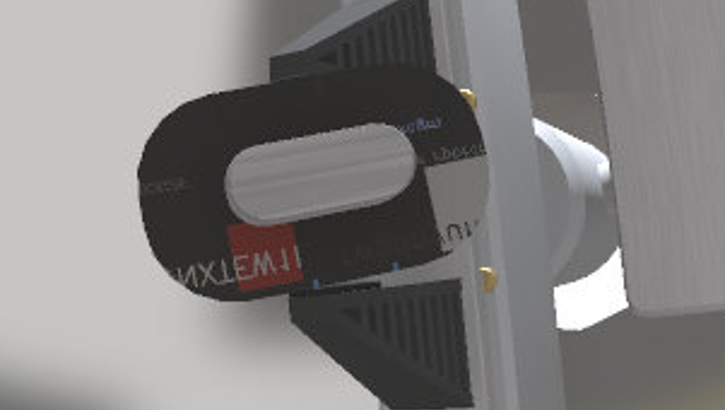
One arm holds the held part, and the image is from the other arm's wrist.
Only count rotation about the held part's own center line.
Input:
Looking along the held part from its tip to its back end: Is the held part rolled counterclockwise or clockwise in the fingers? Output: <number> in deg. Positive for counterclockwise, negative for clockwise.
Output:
6.7
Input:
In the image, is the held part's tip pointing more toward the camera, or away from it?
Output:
toward
